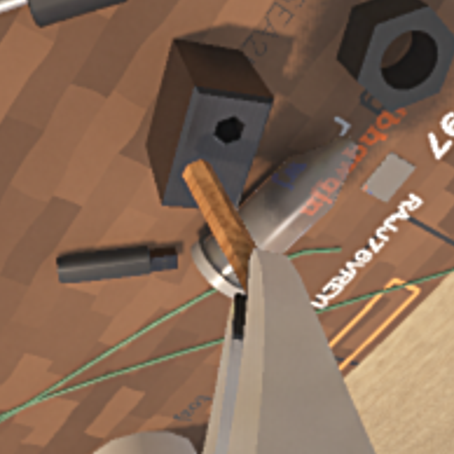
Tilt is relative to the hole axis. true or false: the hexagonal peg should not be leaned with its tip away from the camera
false
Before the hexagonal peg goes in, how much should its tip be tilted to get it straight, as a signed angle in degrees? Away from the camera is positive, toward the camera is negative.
+25°
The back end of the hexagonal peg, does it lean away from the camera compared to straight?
Yes
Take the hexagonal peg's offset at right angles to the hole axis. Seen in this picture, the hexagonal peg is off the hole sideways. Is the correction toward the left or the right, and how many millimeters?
Toward the right, 14.0 mm
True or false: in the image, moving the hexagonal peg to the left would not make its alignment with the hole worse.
False
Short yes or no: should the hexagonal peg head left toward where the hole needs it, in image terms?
No
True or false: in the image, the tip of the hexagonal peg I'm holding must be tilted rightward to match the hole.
True
